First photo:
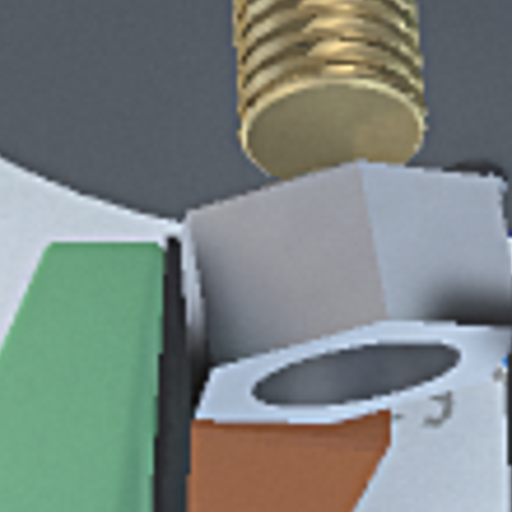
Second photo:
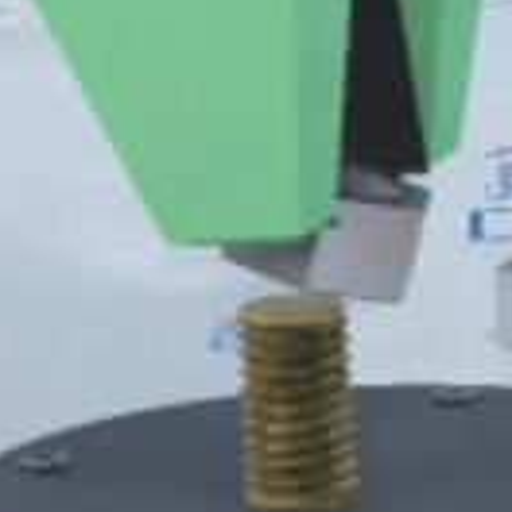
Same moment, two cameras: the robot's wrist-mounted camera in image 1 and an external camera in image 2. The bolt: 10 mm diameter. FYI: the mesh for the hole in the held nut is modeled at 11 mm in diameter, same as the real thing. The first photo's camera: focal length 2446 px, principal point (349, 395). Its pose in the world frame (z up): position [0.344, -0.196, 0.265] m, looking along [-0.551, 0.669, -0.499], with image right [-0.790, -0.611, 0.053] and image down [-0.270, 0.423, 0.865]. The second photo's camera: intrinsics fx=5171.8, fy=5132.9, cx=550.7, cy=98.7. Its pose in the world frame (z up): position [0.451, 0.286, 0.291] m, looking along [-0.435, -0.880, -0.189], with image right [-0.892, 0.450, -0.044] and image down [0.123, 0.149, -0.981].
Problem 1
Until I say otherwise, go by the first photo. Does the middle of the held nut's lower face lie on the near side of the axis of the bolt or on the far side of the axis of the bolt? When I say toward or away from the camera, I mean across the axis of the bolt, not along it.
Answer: far side

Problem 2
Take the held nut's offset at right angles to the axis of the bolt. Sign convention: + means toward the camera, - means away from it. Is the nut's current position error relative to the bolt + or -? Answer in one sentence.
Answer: The error is -.

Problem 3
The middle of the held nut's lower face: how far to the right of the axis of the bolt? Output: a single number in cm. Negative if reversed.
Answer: -0.05

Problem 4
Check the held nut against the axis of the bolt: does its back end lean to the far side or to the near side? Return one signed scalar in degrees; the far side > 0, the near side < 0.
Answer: +15

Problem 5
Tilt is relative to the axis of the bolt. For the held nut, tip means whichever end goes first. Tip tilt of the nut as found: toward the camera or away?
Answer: As found, the tip is tilted 15° toward the camera.
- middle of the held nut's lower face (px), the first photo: (328, 220)
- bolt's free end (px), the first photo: (333, 137)
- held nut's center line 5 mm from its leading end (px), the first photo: (344, 311)
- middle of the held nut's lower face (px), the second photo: (315, 270)
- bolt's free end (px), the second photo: (291, 304)
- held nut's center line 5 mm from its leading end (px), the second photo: (329, 216)
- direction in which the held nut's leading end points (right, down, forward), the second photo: [-0.25, 0.95, 0.18]
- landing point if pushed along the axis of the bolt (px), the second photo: (317, 307)
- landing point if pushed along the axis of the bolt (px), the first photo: (325, 168)

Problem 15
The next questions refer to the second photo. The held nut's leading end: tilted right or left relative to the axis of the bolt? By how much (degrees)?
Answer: left, 17°

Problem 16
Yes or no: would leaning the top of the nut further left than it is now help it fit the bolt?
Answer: yes
